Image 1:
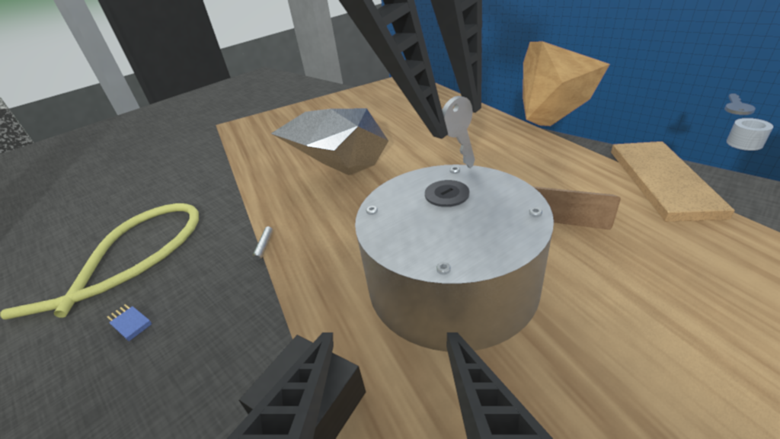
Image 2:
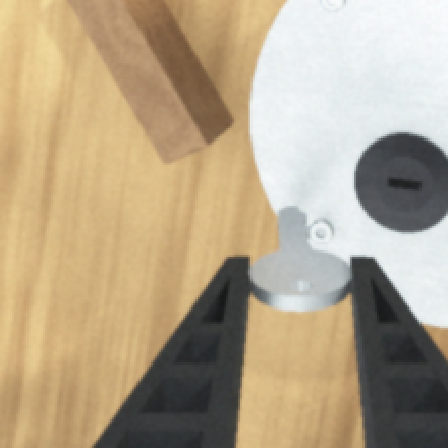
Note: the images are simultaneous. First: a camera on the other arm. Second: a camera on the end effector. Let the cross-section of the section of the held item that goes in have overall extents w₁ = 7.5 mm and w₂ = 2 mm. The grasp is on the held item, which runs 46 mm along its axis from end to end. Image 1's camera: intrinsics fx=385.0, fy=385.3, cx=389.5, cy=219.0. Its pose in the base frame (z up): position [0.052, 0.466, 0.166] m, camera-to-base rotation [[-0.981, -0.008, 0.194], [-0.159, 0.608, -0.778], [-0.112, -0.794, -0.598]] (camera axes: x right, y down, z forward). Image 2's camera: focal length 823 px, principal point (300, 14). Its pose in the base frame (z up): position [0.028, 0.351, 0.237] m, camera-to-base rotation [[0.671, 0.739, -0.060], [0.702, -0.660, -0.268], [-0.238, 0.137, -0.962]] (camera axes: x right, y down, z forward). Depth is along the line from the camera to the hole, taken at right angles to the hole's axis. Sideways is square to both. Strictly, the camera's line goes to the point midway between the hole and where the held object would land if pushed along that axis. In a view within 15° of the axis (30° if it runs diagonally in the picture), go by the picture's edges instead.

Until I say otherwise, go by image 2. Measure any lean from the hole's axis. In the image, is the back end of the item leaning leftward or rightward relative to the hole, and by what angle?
Rightward, 16°

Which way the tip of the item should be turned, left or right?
It should be turned to the right.

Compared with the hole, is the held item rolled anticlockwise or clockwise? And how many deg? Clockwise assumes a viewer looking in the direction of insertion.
anticlockwise, 3 deg

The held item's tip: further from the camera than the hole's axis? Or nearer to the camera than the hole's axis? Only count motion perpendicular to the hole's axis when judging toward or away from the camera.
further

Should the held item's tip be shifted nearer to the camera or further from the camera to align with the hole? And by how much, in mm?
nearer, 19 mm
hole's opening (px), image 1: (446, 191)
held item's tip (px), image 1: (470, 166)
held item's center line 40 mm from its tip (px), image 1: (454, 109)
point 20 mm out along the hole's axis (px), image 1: (445, 158)
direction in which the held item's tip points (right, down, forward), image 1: [0.35, 0.64, 0.68]
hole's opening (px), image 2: (404, 184)
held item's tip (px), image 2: (292, 209)
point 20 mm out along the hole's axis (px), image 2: (393, 215)
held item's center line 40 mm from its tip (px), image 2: (301, 289)
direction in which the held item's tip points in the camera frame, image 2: [-0.05, -0.16, 0.99]
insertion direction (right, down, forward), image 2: [0.24, -0.14, 0.96]
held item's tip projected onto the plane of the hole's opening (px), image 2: (293, 208)
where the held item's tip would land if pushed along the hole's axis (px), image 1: (470, 167)

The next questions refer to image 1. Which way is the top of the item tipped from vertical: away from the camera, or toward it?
toward

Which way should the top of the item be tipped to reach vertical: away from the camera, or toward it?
away
